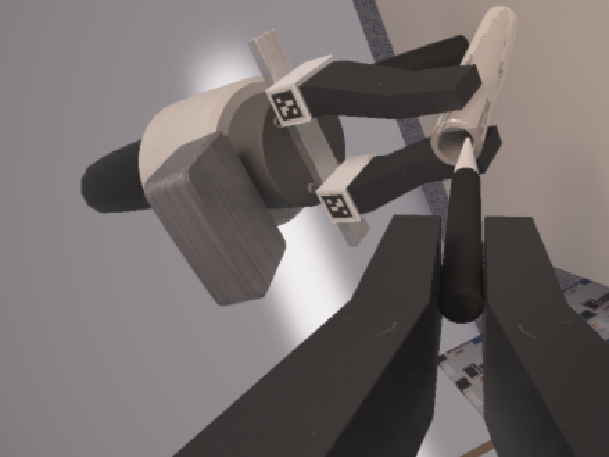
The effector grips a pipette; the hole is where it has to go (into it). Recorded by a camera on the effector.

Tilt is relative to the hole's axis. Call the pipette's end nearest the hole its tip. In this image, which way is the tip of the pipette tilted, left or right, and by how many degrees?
Left, 4.2 degrees
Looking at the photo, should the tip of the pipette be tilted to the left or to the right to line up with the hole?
To the right.
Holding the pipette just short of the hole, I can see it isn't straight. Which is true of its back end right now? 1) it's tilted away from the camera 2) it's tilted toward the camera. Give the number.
2
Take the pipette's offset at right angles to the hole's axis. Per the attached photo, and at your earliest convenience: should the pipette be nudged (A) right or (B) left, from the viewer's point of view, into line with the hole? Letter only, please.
B
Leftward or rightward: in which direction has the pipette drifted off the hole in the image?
Rightward
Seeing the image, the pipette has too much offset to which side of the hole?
The right
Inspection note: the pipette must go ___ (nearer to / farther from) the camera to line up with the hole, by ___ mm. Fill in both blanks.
Farther from, 4.0 mm
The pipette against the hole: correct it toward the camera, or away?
away
